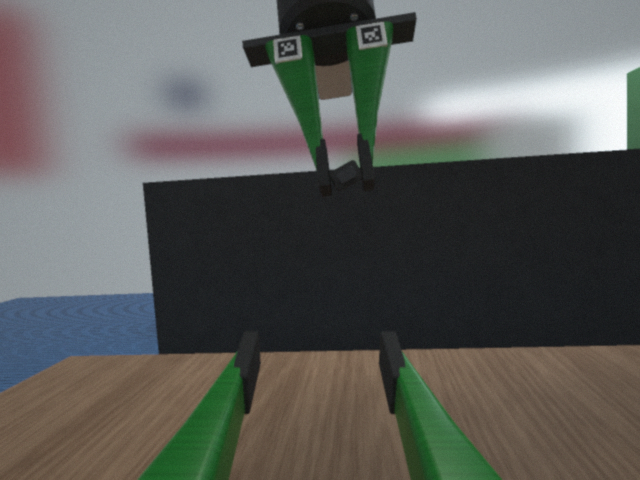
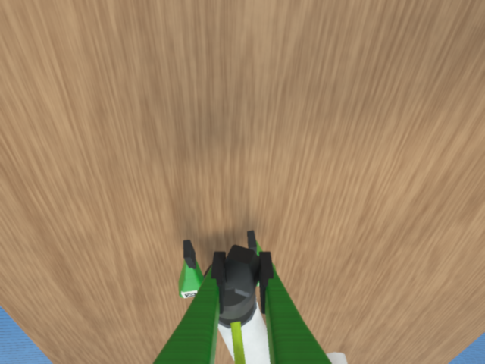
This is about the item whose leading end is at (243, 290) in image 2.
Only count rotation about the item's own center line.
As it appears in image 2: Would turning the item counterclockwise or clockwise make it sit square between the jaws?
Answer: Counterclockwise
